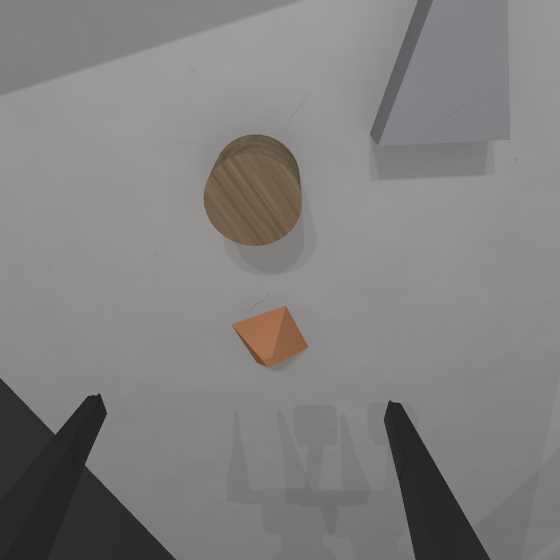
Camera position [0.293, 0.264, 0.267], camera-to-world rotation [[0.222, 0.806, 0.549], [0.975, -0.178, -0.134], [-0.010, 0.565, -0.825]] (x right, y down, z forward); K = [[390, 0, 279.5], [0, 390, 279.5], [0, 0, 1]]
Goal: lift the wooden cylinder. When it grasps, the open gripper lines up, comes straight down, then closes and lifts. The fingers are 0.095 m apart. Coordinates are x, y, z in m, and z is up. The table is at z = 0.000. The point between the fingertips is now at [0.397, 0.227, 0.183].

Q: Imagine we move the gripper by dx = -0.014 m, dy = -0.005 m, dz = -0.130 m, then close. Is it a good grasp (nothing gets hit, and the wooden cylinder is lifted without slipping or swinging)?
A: No

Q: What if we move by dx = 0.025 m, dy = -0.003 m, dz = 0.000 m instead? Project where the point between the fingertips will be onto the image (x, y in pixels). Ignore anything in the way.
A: [255, 450]

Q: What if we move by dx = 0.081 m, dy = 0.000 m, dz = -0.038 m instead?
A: [292, 443]

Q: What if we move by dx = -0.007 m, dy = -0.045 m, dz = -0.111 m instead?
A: [182, 249]

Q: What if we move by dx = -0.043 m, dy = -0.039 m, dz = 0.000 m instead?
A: [76, 331]
